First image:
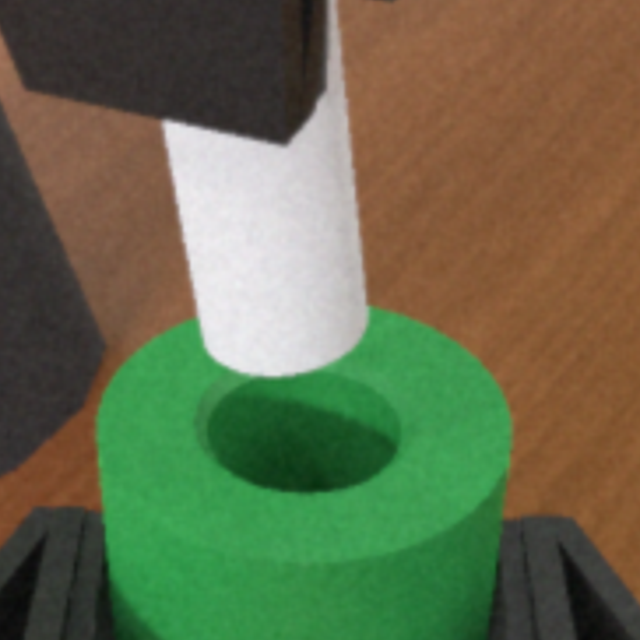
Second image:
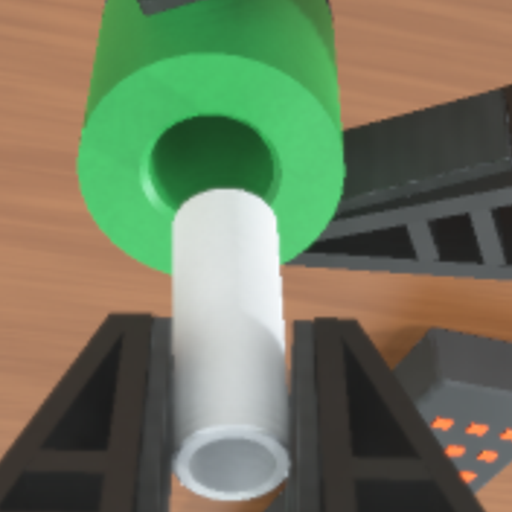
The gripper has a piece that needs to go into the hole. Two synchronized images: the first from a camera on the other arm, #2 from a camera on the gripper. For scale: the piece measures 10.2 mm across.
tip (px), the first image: (285, 324)
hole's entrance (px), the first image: (304, 420)
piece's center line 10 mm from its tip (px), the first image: (264, 181)
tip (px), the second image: (224, 228)
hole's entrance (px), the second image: (210, 174)
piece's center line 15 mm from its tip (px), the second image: (228, 339)
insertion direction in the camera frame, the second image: [0.01, -0.67, 0.74]
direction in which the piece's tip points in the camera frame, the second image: [-0.03, -0.75, 0.66]
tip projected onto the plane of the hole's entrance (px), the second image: (226, 180)
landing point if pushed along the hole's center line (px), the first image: (284, 431)
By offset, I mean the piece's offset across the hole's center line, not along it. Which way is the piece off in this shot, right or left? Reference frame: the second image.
It's off to the right.
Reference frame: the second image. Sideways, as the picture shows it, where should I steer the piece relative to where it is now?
Further left
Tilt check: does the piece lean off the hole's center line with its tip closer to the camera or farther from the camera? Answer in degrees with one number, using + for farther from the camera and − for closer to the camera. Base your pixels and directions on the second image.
-7
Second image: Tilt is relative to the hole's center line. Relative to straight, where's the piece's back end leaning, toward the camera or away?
It's leaning away from the camera.
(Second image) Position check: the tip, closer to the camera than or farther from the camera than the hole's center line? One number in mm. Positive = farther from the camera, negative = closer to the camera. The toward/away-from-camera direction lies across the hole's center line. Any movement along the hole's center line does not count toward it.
1
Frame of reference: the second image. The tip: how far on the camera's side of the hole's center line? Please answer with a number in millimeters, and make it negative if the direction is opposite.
-1
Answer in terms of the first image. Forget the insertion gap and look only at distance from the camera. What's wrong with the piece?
Too close to the camera.
